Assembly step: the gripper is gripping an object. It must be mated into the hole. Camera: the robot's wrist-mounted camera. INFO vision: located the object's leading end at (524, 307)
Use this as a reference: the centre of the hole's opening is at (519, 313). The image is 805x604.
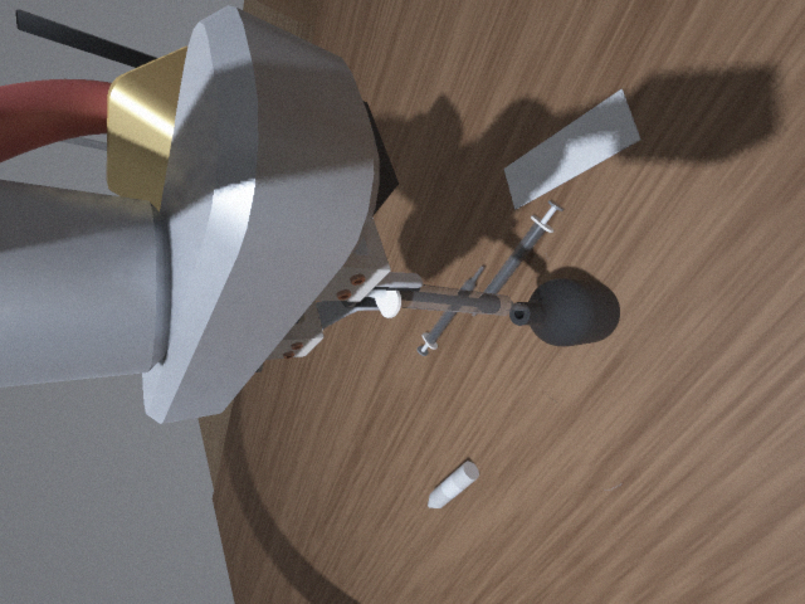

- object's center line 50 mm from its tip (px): (461, 301)
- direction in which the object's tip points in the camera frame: [0.77, 0.07, 0.64]
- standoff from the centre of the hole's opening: 0.3 mm
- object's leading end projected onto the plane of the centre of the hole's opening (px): (525, 307)

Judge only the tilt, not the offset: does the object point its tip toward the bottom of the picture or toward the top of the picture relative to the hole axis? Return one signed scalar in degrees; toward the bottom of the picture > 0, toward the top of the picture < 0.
4

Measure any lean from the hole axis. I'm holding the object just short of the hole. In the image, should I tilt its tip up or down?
Up

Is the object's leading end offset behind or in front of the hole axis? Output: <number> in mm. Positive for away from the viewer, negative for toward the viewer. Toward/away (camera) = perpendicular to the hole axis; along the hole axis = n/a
-3.7

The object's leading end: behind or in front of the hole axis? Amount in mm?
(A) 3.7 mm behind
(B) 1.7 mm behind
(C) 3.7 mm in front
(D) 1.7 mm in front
C

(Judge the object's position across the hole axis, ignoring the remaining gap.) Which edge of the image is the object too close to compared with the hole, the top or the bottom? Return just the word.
top

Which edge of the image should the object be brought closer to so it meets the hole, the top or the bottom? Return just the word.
bottom
